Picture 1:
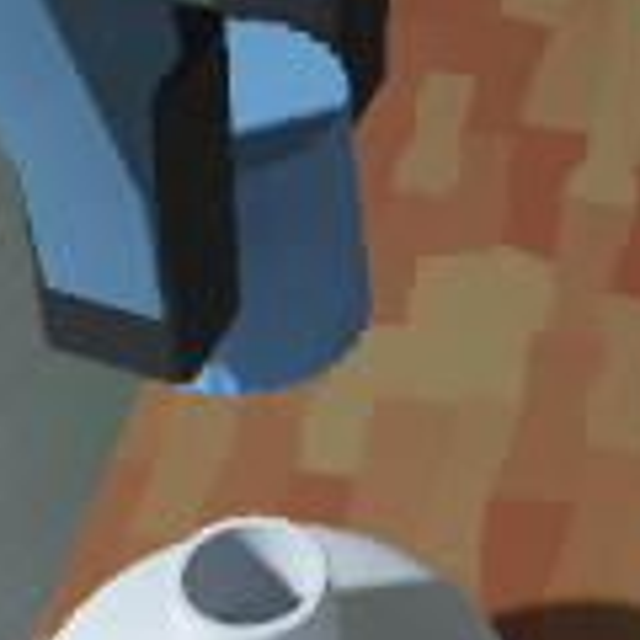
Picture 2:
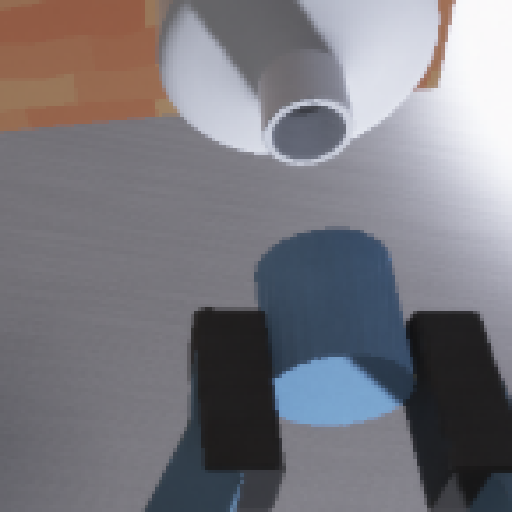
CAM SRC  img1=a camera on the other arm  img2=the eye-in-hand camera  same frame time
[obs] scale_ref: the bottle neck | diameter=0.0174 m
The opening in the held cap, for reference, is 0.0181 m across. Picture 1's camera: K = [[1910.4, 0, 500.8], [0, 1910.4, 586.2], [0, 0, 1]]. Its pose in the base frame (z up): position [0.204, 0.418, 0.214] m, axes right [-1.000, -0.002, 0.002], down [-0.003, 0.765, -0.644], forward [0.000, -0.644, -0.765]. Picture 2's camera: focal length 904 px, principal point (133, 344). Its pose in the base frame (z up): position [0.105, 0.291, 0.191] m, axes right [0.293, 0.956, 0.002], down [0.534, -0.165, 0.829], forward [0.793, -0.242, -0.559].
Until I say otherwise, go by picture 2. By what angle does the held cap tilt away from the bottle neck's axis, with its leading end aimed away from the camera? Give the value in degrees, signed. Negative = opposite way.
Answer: -1.9
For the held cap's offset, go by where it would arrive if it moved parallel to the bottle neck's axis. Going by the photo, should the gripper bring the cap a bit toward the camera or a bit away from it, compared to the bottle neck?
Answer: A bit away from the camera, 3.5 mm.
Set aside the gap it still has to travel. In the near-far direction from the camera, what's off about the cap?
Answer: It's too near the camera.
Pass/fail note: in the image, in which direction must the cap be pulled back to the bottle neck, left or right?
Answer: Right
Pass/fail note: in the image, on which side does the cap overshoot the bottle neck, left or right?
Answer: Left
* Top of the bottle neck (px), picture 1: (249, 574)
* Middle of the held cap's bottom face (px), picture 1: (250, 311)
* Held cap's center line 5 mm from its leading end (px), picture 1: (242, 268)
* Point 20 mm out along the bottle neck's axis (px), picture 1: (228, 441)
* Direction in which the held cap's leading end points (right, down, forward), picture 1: [0.03, 0.65, 0.76]
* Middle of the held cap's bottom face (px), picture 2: (322, 270)
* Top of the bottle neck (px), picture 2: (308, 133)
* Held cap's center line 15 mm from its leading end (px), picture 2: (332, 346)
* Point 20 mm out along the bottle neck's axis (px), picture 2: (320, 211)
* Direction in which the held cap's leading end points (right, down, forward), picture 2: [0.00, -0.85, 0.53]
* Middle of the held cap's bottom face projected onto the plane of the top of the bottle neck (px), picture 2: (299, 121)
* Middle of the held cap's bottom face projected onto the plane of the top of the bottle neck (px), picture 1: (283, 565)
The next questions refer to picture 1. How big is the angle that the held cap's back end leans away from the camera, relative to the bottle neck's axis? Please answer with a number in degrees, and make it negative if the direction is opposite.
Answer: 0.8
